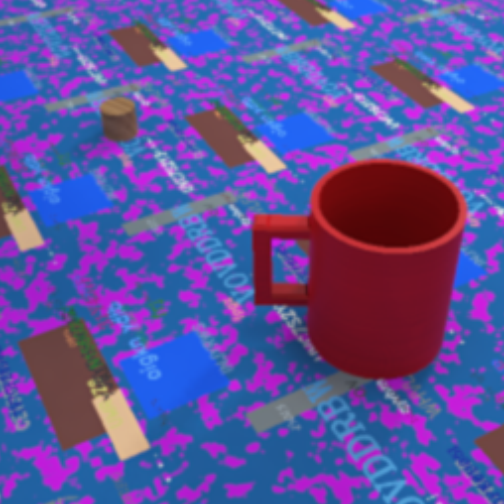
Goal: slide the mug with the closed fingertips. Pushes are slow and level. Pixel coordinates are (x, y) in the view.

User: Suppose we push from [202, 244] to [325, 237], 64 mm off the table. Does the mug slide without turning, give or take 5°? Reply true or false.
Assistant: true
